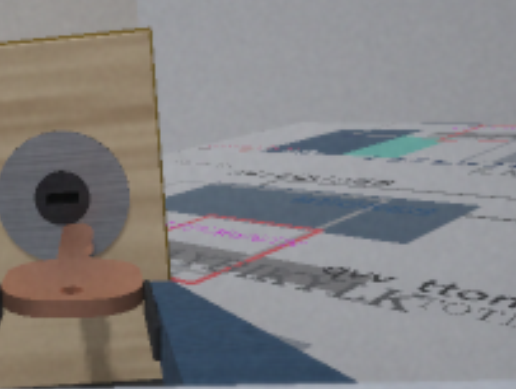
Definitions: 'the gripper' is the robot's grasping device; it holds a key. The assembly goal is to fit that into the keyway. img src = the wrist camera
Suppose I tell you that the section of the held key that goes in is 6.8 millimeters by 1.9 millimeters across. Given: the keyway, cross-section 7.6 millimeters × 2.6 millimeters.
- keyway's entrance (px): [62, 198]

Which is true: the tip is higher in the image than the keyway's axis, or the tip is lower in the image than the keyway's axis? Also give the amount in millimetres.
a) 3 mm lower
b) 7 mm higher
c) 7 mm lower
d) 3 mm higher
c

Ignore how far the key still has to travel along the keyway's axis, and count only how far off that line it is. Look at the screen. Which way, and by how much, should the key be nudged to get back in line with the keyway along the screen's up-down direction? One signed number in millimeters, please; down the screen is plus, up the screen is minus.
-7 mm

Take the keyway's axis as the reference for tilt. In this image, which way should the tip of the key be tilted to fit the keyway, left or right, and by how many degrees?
Right, 3 degrees

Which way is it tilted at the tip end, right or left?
left

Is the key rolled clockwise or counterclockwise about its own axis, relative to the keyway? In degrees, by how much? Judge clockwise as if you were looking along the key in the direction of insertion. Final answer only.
clockwise, 4°

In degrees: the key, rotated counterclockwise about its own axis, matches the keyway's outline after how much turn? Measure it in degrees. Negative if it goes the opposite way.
4
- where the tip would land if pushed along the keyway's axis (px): [78, 226]
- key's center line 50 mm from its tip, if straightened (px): [57, 301]
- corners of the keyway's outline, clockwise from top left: [45, 194], [78, 191], [79, 202], [46, 205]

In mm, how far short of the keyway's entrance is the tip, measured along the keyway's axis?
Unclear from nearly end-on: probably 0 to 5 mm. A side view would help.
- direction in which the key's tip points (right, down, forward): [0.01, -0.16, 0.99]

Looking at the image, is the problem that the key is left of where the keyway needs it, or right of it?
It's right of it.

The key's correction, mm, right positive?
-4 mm
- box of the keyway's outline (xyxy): [45, 191, 79, 205]
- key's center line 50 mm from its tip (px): [72, 296]
